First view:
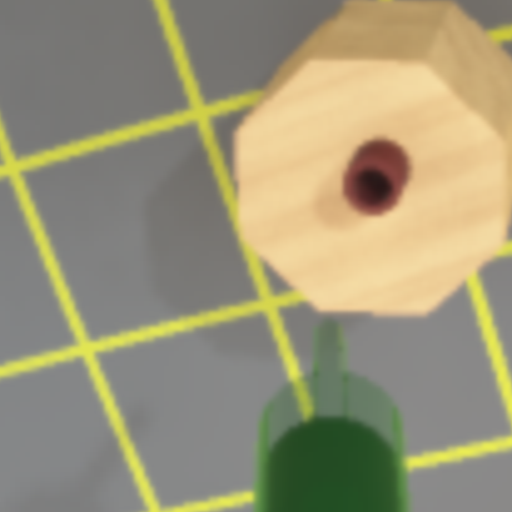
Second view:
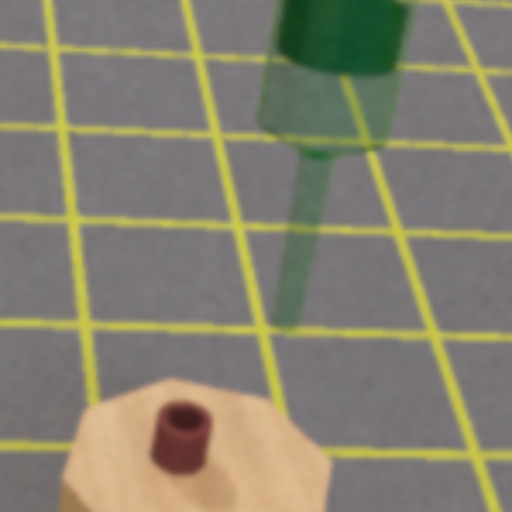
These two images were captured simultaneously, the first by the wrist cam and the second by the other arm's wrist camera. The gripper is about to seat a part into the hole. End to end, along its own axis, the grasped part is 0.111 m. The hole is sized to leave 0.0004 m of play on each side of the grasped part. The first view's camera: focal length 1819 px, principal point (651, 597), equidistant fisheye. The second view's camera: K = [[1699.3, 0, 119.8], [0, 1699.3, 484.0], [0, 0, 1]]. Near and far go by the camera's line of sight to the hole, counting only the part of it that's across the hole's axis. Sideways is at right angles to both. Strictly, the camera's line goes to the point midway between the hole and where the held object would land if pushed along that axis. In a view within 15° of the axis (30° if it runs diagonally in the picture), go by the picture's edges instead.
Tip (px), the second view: (284, 326)

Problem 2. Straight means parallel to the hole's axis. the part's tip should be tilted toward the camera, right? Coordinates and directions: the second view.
no

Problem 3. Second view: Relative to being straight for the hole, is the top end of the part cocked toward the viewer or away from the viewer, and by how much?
Away from the viewer, 11°

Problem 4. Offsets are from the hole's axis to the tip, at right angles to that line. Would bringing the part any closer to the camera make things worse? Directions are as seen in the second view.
Yes

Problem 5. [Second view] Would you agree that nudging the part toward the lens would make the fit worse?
Yes
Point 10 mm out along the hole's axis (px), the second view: (195, 358)
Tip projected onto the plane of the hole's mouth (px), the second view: (258, 444)
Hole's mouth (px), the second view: (185, 418)
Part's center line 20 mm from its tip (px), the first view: (330, 415)

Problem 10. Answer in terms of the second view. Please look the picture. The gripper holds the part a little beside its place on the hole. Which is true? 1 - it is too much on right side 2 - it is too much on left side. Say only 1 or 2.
1

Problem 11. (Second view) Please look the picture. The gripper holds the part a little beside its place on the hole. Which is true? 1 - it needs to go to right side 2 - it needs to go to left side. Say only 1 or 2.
2
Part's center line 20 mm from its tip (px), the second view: (314, 167)
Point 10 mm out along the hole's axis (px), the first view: (357, 220)
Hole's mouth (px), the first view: (372, 187)
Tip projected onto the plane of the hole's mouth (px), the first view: (359, 262)
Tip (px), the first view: (329, 331)
